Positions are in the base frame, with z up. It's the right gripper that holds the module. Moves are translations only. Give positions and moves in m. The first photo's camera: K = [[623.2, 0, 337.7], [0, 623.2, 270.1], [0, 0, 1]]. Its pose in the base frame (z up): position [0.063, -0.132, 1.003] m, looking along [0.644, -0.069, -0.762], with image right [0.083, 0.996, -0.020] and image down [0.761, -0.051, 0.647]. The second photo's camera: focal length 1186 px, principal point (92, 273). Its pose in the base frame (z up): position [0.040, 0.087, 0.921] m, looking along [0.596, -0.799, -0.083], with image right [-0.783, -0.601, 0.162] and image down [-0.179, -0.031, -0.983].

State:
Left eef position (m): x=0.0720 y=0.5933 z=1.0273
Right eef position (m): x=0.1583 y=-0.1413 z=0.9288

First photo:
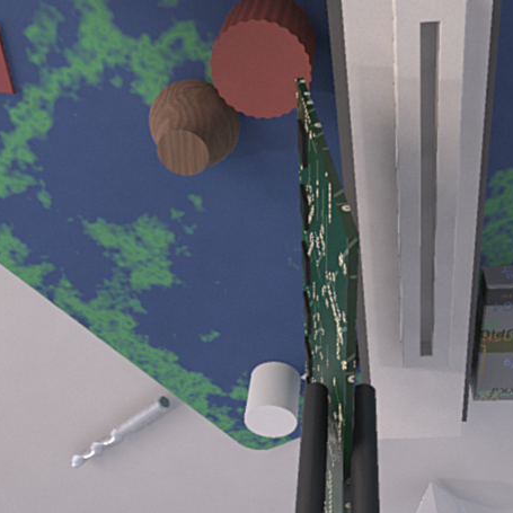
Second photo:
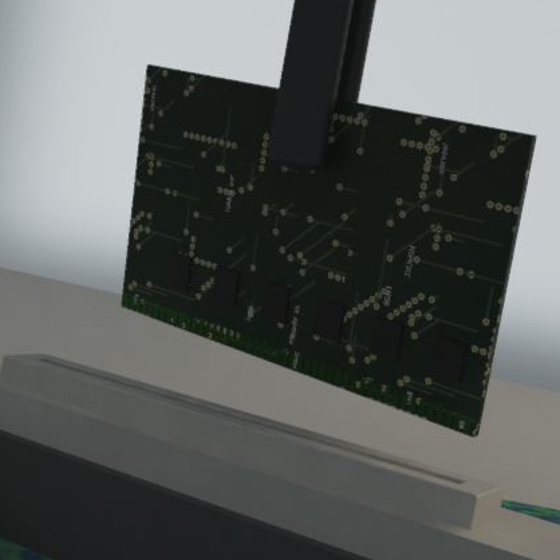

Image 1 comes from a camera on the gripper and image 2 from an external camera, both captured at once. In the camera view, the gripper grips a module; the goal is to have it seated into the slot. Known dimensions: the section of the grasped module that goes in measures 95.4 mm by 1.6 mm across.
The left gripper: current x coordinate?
0.0720 m
